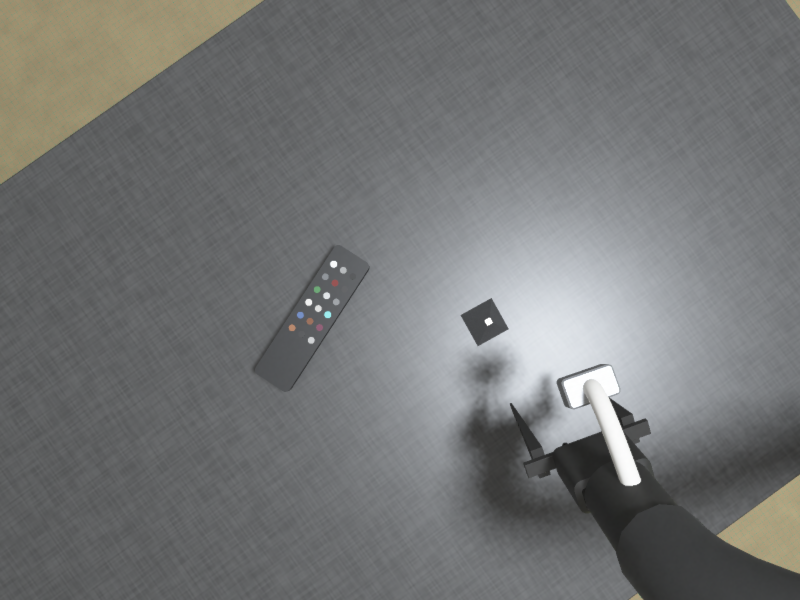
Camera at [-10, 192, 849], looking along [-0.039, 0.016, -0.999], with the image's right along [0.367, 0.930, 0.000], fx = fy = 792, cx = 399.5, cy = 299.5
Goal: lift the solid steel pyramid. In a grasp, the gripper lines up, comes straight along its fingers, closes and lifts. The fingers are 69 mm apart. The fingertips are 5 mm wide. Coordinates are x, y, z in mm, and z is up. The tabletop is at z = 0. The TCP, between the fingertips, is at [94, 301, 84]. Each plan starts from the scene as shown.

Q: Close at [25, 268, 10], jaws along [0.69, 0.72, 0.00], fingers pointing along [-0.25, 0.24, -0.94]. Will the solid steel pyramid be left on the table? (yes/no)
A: yes

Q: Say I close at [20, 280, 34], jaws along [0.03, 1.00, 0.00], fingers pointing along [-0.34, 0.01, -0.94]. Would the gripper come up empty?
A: Yes
